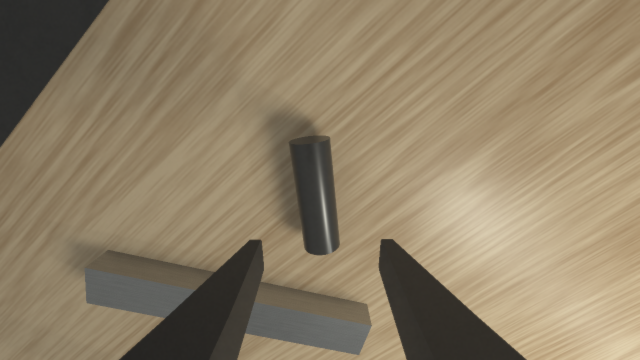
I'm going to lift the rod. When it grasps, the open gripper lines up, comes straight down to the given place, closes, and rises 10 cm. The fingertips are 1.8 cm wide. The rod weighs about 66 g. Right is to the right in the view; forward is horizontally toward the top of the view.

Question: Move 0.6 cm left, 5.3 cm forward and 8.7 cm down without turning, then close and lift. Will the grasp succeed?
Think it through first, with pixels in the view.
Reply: Open fingertips: (273, 122) and (350, 121)
Their height above the table: 1.7 cm
Way in: clear.
Between the pads: nothing. They close 0.3 cm to the side of it.
Answer: No.

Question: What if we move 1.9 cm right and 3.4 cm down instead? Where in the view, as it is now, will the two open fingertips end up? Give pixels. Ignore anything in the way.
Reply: (306, 220) and (399, 220)

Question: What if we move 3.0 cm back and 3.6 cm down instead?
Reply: (277, 259) and (364, 258)

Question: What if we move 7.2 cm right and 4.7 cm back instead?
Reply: (400, 326) and (504, 326)

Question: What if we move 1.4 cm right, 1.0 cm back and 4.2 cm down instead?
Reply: (298, 227) and (385, 227)
